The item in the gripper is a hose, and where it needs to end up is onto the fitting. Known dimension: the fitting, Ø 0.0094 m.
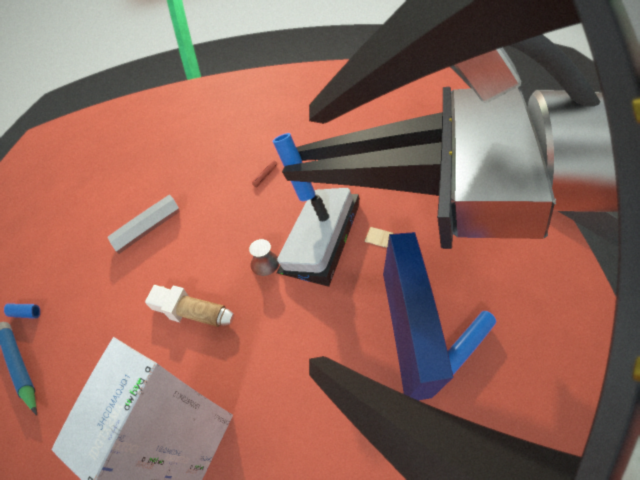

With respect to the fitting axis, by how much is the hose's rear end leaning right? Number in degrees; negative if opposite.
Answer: 2
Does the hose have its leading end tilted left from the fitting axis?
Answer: Yes
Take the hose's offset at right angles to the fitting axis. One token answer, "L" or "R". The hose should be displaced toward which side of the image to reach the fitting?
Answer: R
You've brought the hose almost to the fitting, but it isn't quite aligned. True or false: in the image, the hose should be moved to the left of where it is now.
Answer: False
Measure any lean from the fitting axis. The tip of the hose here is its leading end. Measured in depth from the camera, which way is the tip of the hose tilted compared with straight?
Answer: Toward the camera
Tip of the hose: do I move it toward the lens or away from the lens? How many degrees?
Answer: Away from the lens, 6°
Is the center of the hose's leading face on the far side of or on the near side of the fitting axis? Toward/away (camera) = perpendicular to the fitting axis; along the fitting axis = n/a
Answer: Far side
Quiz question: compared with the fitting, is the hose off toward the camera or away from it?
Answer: Away from it
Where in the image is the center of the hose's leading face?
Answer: (307, 196)
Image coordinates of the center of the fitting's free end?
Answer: (314, 197)
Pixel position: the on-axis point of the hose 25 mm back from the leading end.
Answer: (294, 168)
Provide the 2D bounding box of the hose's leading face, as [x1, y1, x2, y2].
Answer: [298, 191, 315, 201]
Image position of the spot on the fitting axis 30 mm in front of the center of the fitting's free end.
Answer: (299, 165)
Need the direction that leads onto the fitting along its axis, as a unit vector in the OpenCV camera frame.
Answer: [0.34, 0.67, 0.66]
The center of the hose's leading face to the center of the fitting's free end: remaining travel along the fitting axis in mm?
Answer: 2 mm
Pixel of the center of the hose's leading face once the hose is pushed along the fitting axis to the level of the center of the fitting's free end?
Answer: (308, 198)
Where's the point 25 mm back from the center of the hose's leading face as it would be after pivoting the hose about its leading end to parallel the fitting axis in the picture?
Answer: (294, 170)
